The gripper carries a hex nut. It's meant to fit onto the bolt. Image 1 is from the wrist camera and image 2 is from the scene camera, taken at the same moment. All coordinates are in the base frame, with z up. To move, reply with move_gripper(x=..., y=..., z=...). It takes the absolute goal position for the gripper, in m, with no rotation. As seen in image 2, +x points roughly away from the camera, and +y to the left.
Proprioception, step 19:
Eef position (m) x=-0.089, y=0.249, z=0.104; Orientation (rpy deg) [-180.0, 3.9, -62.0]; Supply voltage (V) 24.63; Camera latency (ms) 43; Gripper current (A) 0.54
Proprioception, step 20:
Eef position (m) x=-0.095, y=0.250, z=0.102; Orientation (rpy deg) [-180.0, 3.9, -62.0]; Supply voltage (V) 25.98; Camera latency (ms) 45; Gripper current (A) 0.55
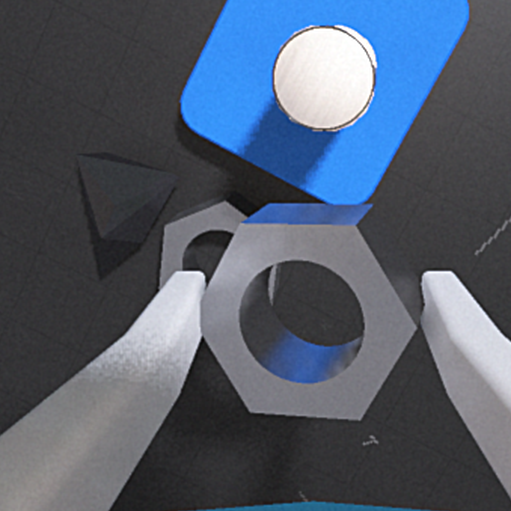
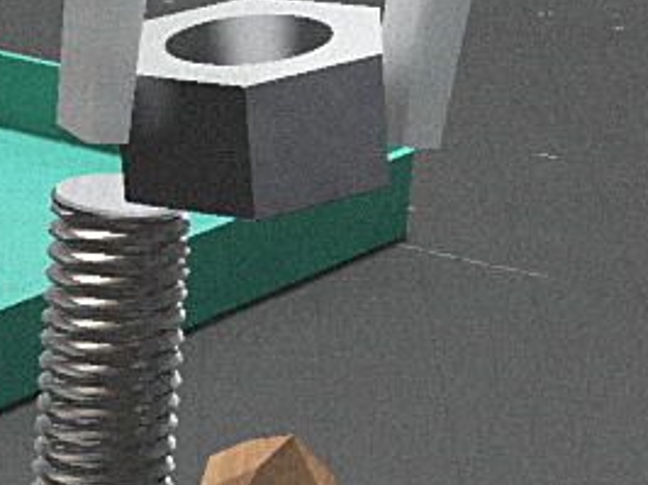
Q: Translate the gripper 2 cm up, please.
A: move_gripper(x=-0.095, y=0.250, z=0.122)
